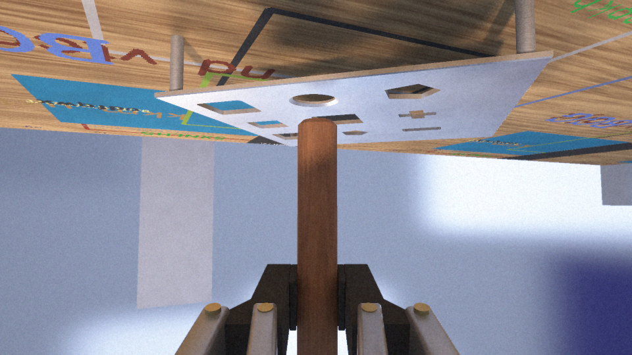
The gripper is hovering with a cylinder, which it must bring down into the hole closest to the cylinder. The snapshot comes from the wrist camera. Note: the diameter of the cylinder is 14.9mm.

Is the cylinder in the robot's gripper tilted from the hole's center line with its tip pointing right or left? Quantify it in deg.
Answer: 0.0°

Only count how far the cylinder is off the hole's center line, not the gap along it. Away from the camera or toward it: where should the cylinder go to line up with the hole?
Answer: Away from it

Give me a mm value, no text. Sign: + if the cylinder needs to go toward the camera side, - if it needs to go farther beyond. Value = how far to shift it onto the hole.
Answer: -2.9

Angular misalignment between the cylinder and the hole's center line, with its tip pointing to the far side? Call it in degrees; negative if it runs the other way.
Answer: 0.2

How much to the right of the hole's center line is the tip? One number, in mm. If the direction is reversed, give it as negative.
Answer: 1.4

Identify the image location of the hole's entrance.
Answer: (313, 101)

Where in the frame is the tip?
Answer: (317, 121)

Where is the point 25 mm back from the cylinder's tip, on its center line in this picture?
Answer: (317, 186)

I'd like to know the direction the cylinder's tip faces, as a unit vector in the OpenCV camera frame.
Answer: [0.00, -1.00, 0.07]

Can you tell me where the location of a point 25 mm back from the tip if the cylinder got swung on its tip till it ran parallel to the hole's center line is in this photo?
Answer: (317, 186)

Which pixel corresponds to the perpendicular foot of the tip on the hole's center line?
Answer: (313, 122)

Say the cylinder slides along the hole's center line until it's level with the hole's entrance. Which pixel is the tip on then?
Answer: (317, 99)

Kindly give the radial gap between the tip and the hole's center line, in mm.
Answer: 3.2 mm
